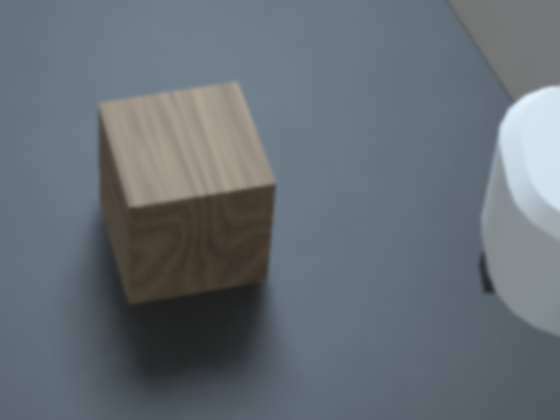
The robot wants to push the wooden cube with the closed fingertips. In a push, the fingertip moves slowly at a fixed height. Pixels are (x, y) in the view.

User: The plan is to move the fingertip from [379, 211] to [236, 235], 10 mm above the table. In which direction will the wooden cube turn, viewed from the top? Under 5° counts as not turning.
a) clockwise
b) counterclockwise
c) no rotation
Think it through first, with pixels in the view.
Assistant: In the view, it goes mostly left.
The center of mass is at [183, 192]. Projected to the push's height, it's at [182, 221].
The push's line passes below the center of mass.
Pushing left, below the center of mass, turns it clockwise.
Answer: a
